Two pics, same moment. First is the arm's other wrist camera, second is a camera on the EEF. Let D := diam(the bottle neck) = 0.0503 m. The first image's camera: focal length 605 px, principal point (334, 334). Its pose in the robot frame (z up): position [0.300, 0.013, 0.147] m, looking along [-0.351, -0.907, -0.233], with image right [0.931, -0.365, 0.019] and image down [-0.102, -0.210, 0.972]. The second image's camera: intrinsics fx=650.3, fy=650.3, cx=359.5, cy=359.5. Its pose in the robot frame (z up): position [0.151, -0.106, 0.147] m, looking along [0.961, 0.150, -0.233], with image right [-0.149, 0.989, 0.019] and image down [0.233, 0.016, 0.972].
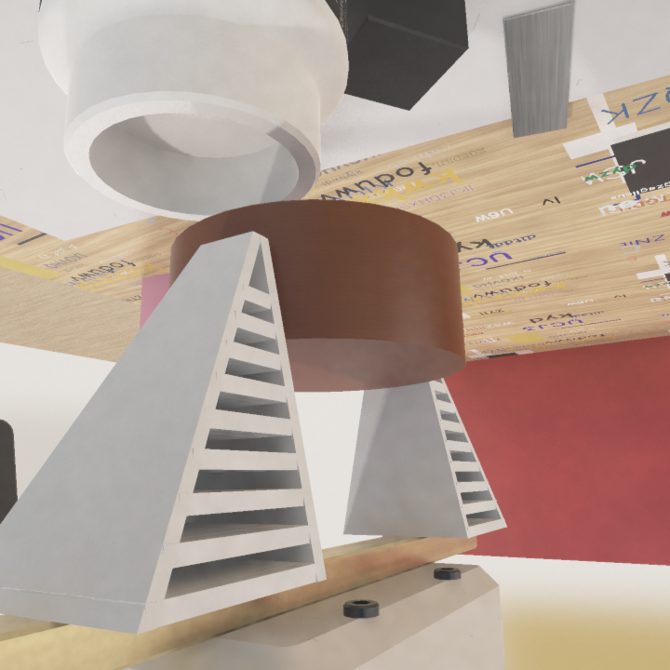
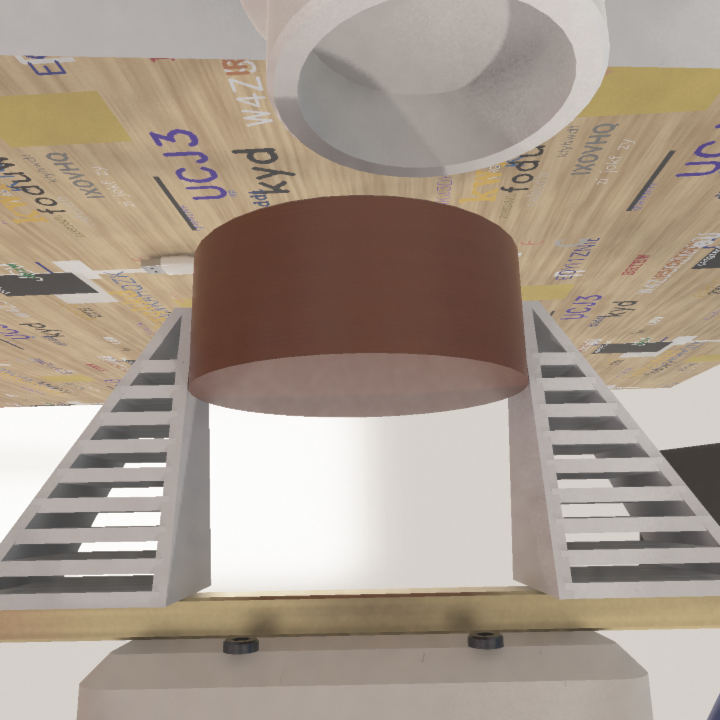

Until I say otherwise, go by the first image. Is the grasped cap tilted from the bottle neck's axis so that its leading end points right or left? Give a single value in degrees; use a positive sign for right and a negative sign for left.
0
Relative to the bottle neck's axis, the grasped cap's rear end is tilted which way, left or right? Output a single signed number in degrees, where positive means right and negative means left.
0
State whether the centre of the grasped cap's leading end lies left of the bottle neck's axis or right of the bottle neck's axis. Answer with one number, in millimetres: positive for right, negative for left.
24
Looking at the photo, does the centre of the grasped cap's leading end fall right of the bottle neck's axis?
Yes
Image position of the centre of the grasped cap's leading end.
(315, 261)
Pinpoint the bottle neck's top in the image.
(197, 172)
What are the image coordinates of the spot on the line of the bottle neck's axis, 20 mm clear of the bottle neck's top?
(194, 265)
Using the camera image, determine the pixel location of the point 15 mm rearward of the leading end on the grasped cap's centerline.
(316, 335)
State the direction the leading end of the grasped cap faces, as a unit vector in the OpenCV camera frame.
[-0.02, -0.97, 0.23]
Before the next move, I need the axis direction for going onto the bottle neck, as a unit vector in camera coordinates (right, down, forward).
[-0.02, -0.97, 0.23]
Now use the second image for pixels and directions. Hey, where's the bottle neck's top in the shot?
(433, 96)
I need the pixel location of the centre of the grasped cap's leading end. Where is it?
(356, 269)
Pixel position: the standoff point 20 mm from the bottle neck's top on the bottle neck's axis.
(439, 218)
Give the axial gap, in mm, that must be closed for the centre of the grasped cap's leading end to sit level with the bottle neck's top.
20 mm
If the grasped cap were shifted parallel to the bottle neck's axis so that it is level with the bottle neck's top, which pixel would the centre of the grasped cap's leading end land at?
(354, 168)
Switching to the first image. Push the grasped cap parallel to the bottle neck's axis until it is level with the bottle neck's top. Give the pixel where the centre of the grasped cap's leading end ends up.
(314, 171)
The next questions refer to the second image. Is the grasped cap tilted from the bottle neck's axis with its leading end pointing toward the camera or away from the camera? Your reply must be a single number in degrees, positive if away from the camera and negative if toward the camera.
0
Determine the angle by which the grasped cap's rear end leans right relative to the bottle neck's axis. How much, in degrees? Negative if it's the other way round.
0
